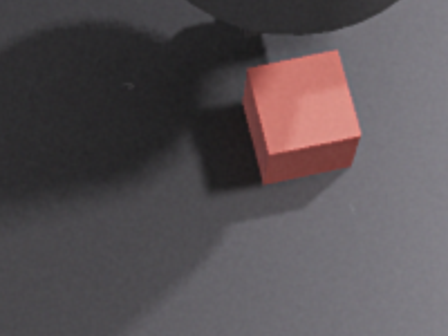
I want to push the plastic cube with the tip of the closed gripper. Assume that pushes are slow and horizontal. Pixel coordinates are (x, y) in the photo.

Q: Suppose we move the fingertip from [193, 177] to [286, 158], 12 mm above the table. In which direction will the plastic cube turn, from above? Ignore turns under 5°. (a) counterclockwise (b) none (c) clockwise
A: a
